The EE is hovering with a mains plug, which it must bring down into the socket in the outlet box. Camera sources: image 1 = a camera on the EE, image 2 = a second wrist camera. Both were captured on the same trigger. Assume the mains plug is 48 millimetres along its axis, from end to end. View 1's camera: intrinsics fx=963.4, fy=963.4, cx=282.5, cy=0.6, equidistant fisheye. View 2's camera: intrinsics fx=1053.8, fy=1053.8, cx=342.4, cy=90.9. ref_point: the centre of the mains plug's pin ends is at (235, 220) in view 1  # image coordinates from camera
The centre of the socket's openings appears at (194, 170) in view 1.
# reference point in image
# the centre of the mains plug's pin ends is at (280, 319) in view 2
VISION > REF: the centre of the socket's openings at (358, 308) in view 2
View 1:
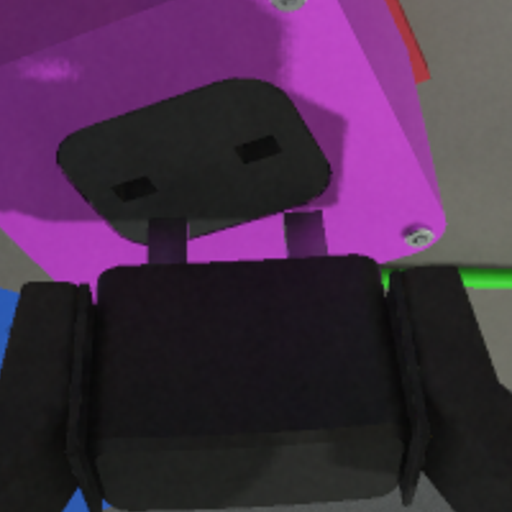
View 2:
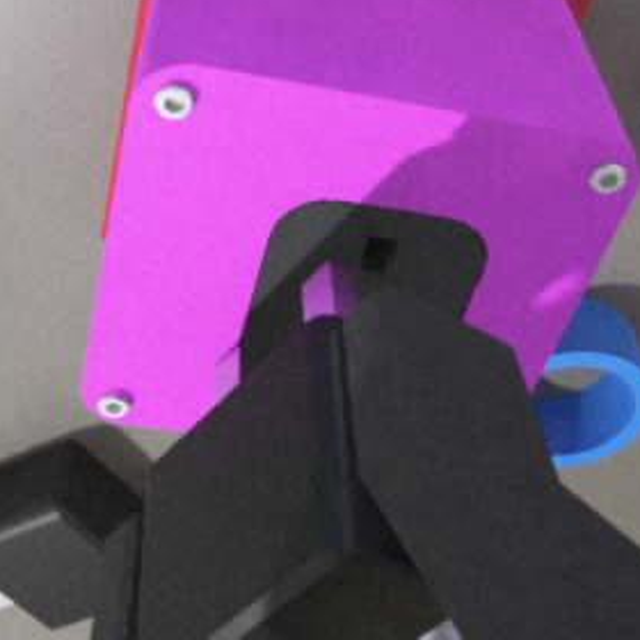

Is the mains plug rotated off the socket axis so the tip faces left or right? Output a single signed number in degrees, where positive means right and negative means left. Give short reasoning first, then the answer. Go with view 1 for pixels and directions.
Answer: Tip at (235, 220)
30 mm back along its center line: (244, 372)
If it were straight, that would be at (240, 379)
The difference has a component of 4.0 px right
At about 6.97 px/mm, that's 4.0 / 6.97 = 0.6 mm
Its tail end leans asin(0.6 / 30) = 1° that way, so its tip points left
So: -1

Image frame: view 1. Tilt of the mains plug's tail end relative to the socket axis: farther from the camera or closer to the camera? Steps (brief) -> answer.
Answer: Tip at (235, 220)
30 mm back along its center line: (244, 372)
If it were straight, that would be at (240, 379)
The difference has a component of 7.2 px closer to the camera
At about 3.34 px/mm, that's 7.2 / 3.34 = 2.2 mm
Its tail end leans asin(2.2 / 30) = 4° that way, so its tip points farther from the camera
So: Closer

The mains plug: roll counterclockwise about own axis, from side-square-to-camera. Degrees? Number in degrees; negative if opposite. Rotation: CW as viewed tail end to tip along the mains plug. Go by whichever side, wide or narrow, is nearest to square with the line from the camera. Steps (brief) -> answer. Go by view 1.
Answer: Across its tip, its midline runs from (149, 224) to (321, 216)
Square to the camera, that would run from (149, 224) to (321, 215)
So it's rolled about 0°
So: 0

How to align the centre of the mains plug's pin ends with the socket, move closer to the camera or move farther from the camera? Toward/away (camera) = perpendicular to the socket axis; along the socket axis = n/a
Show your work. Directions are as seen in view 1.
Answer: View 1: tip at (235, 220), socket at (194, 170)
View 2: tip at (280, 319), socket at (358, 308)
Let g be the gap along the axis, d the offset away from view 1's camera, and s the offset to the right in view 1
s ≈ 6.5 mm
In view 1 it looks 8.3 mm out along the axis: 0.75 g + 0.66 d - 0.02 s = 8.3
In view 2 it looks 0.6 mm out along the axis: 0.72 g - 0.48 d + 0.5 s = 0.6
Solving: g = 2.8 mm, d = 9.6 mm
So: Closer

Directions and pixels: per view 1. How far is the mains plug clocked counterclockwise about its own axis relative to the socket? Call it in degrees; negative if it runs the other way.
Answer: -23

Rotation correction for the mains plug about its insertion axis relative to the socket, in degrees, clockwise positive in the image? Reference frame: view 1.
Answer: -23
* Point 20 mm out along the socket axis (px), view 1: (193, 272)
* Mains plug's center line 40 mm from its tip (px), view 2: (295, 591)
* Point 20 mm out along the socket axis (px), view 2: (367, 419)
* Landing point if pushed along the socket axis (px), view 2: (280, 305)
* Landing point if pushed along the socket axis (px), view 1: (235, 208)
